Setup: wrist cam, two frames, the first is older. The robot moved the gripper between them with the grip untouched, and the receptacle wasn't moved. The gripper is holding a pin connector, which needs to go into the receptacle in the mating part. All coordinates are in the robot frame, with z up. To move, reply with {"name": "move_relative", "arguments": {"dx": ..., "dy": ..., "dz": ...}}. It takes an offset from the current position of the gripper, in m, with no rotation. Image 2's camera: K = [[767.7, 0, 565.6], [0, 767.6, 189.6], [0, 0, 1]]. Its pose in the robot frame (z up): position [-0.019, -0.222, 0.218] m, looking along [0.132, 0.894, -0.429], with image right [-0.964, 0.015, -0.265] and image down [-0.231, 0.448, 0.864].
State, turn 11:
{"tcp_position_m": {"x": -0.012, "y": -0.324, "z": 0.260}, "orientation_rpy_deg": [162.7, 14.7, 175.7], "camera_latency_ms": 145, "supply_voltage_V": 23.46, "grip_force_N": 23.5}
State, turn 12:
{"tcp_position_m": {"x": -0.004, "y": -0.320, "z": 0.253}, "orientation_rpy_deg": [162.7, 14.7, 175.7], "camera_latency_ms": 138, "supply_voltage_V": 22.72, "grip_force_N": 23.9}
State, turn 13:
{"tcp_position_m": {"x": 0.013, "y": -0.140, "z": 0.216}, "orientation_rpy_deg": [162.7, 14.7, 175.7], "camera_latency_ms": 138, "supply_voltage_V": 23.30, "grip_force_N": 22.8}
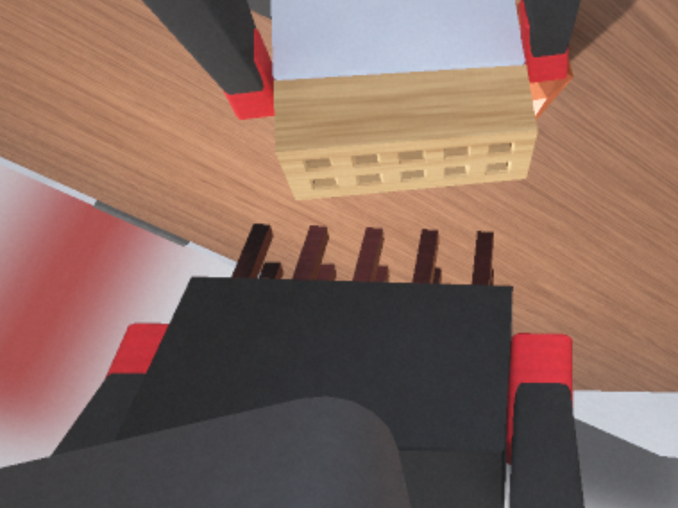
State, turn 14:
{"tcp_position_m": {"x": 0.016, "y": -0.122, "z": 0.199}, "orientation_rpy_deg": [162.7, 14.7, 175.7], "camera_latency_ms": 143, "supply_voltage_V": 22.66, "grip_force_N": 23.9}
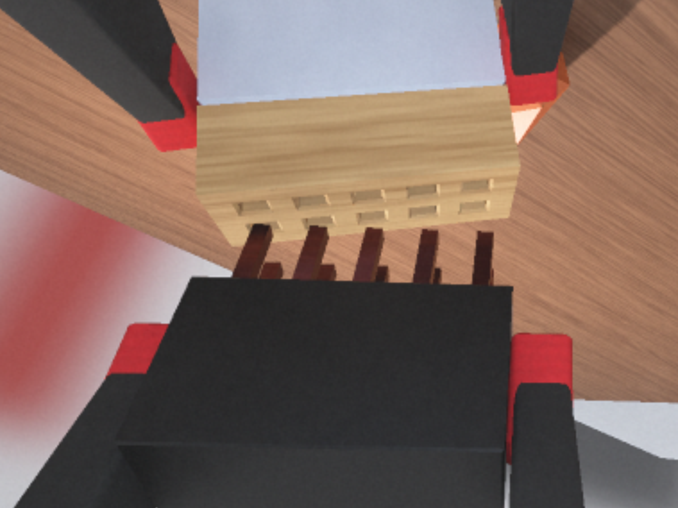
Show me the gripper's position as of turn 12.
{"x": -0.004, "y": -0.320, "z": 0.253}
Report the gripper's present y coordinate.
-0.122 m
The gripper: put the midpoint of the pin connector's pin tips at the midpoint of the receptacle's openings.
{"name": "move_relative", "arguments": {"dx": 0.003, "dy": -0.001, "dz": -0.006}}
